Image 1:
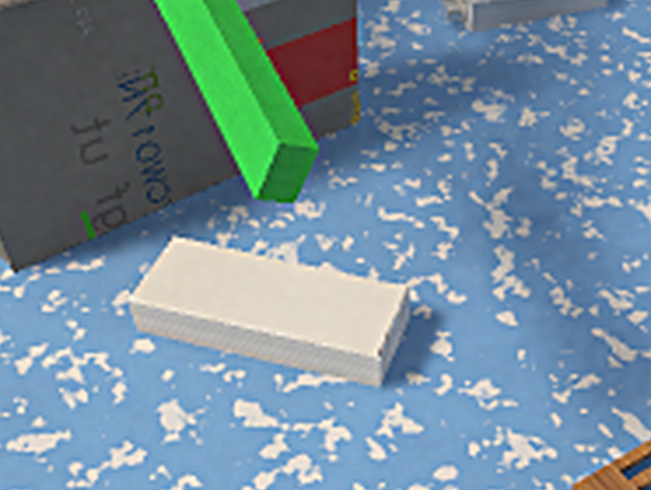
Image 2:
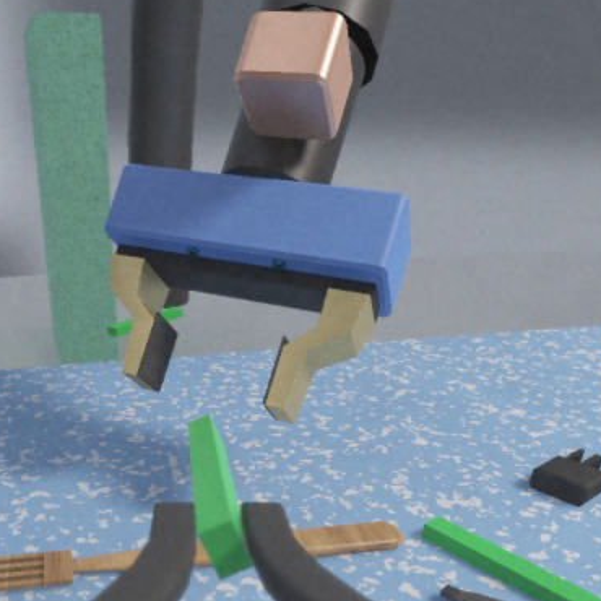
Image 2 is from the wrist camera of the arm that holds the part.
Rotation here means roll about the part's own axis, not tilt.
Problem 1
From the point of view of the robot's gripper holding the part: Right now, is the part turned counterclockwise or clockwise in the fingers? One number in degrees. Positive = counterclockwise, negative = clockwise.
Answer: +25
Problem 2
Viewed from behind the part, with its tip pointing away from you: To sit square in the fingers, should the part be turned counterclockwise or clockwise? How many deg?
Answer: clockwise, 25°
